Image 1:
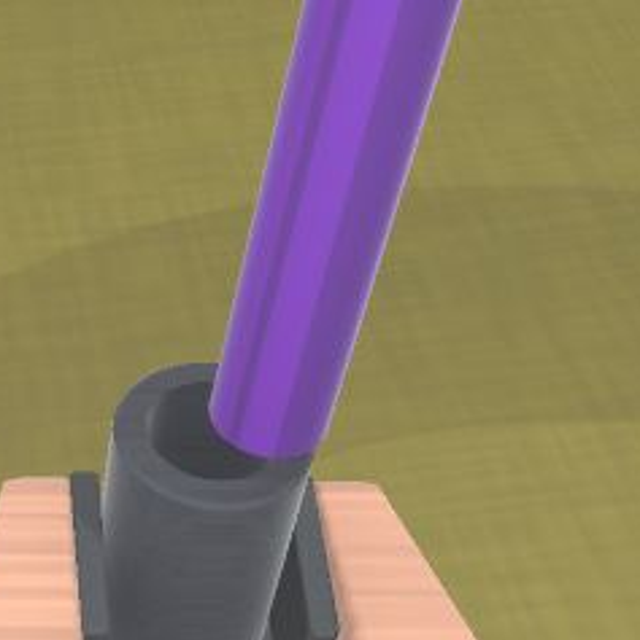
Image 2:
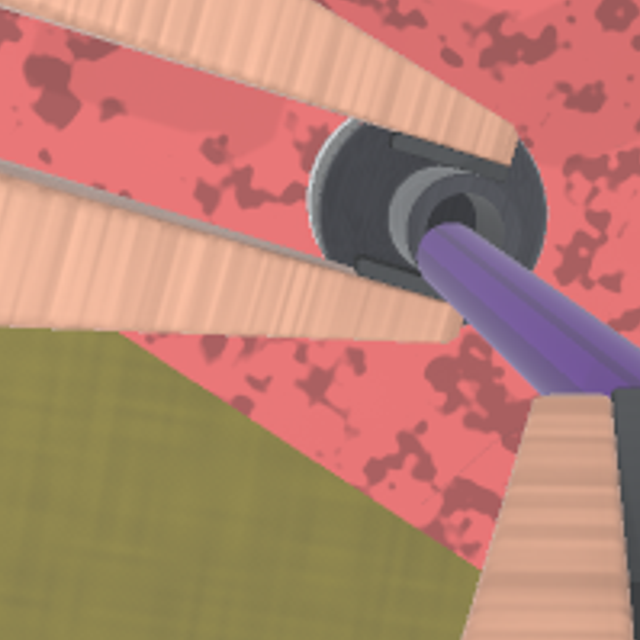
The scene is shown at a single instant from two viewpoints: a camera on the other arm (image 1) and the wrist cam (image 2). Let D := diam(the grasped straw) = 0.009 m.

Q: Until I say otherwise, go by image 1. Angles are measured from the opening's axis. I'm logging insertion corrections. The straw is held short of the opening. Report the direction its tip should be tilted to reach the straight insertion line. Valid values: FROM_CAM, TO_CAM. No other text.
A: FROM_CAM

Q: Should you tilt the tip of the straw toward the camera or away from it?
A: away

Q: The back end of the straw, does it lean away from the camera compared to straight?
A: Yes

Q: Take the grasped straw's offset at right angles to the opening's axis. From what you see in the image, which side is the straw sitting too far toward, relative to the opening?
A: The right

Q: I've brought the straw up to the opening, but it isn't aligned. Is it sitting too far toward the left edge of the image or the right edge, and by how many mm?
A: The right edge, 4 mm
